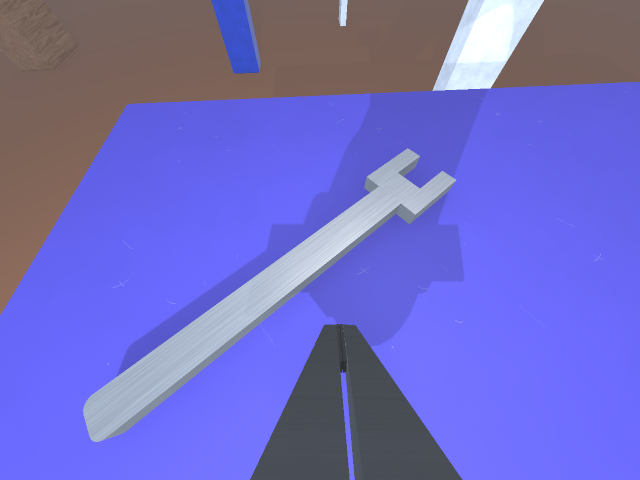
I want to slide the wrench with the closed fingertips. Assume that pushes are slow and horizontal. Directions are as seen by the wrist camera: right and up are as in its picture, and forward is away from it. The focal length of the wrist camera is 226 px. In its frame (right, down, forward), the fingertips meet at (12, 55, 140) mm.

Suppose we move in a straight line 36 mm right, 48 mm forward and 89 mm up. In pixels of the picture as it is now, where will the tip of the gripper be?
(378, 199)

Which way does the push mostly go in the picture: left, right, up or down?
up

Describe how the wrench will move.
It slides, and turns counterclockwise by about 10° (seen from above).

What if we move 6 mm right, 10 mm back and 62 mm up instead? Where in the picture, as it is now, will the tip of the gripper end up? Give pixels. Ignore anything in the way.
(350, 228)

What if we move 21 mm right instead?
(372, 329)
